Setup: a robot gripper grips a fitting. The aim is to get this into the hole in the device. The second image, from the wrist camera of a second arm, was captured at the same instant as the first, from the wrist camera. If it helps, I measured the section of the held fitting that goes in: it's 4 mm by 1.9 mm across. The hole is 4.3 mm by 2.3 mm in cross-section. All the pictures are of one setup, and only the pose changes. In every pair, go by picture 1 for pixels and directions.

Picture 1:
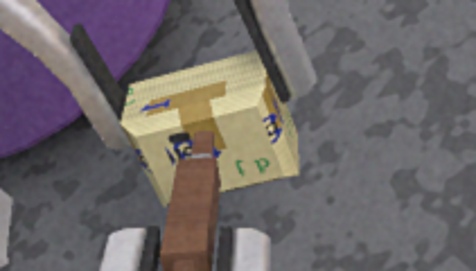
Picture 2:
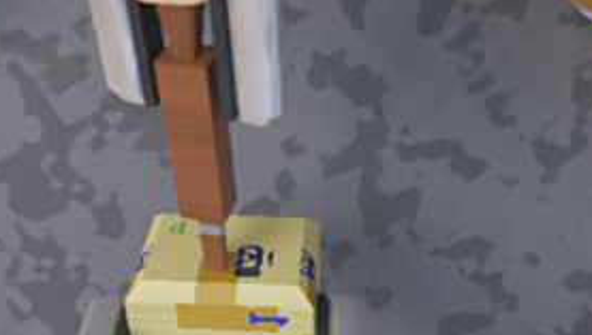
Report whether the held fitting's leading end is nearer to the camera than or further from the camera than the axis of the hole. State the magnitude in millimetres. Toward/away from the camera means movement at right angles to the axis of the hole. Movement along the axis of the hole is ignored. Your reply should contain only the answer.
1.6 mm nearer
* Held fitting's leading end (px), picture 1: (204,135)
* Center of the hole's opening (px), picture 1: (179,137)
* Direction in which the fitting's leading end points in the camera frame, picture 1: [0.03, -0.54, 0.84]
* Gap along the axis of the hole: 0.2 mm

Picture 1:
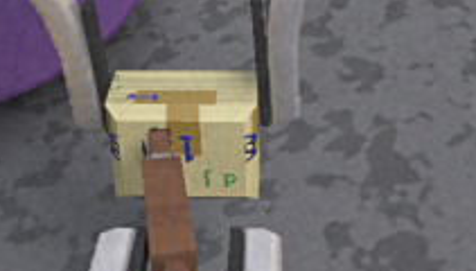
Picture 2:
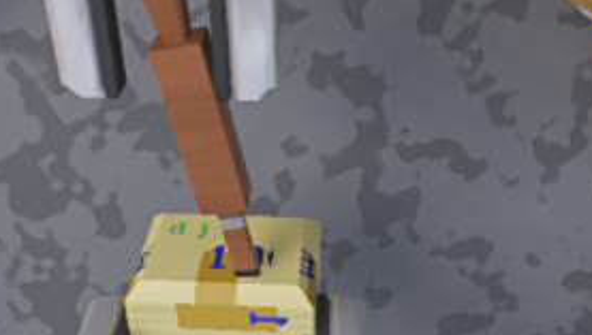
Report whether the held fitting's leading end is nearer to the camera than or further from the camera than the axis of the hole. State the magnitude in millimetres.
1.1 mm nearer
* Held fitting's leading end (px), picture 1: (157,134)
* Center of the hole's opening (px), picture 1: (159,133)
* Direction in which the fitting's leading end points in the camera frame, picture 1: [-0.16, -0.54, 0.82]
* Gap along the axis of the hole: 2.2 mm

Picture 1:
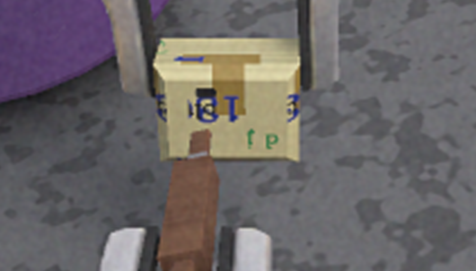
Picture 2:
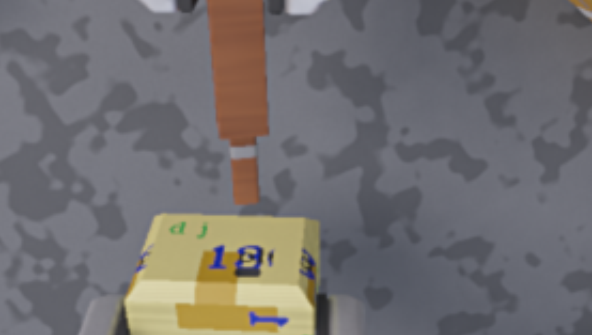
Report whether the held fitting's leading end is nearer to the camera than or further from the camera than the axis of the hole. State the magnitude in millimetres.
3.2 mm further
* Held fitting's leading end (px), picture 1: (201,134)
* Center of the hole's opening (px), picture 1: (205,92)
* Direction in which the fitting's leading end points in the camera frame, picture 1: [0.02, -0.54, 0.84]
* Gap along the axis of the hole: 11.7 mm

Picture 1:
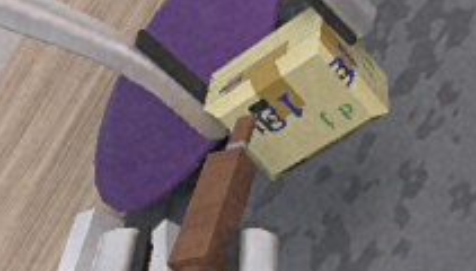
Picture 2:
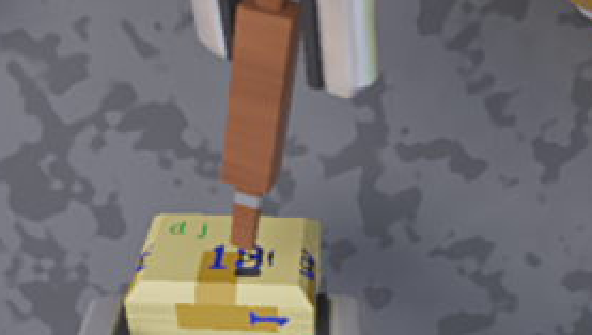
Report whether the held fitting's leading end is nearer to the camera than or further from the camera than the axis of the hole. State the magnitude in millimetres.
1.9 mm nearer
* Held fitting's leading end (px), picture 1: (246,119)
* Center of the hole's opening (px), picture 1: (258,106)
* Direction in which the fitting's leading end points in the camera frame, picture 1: [0.21, -0.64, 0.74]
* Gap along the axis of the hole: 7.8 mm

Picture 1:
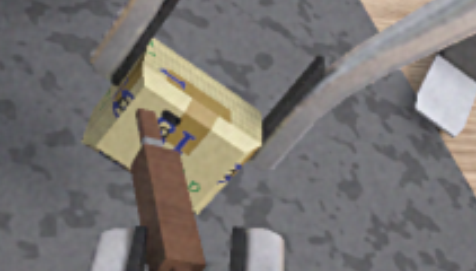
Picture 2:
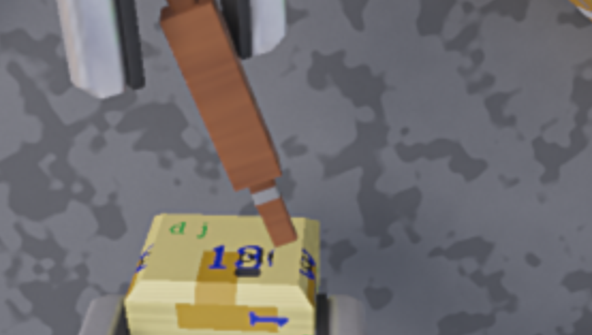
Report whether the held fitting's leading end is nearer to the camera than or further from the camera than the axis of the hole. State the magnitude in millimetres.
4.7 mm nearer
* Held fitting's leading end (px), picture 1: (145,113)
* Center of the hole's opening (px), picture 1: (171,117)
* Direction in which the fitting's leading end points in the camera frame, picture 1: [-0.22, -0.67, 0.71]
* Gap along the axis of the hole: 8.4 mm

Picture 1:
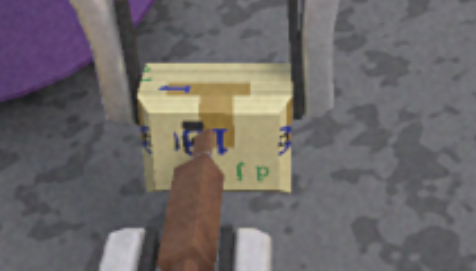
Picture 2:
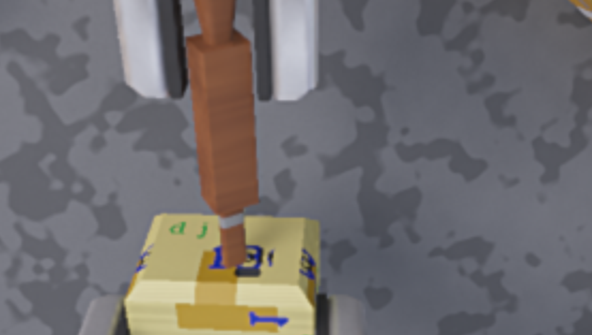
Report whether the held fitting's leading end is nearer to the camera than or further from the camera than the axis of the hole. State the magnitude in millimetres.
1.4 mm further
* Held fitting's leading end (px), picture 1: (204,135)
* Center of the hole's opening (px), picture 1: (192,125)
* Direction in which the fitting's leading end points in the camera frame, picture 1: [0.03, -0.54, 0.84]
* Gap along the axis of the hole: 0.5 mm
